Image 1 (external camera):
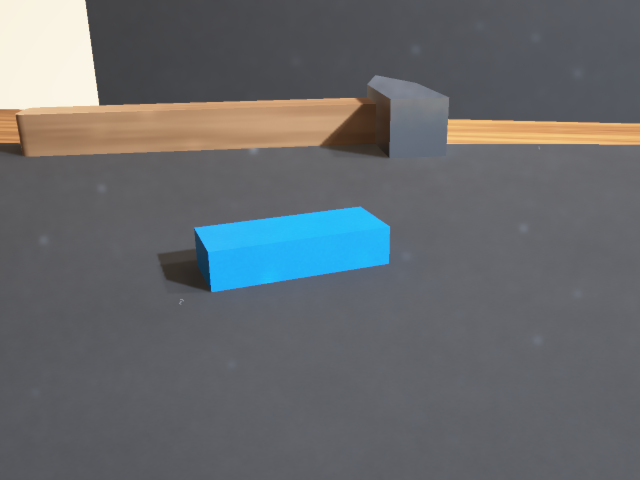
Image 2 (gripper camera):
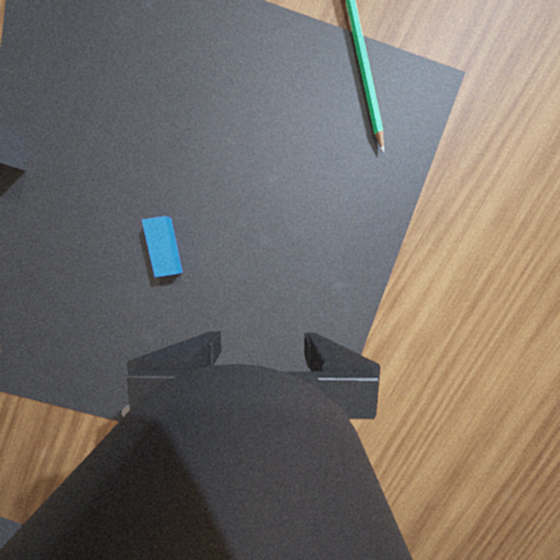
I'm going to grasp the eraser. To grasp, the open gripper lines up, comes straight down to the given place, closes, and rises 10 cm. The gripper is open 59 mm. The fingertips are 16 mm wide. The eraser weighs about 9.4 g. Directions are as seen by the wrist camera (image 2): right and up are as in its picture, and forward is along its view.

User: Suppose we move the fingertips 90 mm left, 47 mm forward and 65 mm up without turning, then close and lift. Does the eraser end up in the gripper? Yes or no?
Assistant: Yes

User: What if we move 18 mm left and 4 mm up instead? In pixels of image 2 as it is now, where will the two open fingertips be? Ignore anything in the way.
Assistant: (195, 335) and (278, 336)

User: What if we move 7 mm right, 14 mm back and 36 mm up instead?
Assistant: (226, 291) and (317, 293)

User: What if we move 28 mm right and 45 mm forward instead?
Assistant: (265, 327) and (329, 328)

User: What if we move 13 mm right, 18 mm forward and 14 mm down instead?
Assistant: (243, 353) and (317, 354)

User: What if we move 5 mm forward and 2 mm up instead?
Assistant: (223, 337) and (303, 338)

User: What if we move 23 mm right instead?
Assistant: (253, 341) and (335, 342)

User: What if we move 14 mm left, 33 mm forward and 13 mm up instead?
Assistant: (215, 315) and (283, 316)

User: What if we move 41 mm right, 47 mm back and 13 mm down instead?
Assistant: (277, 395) and (396, 397)
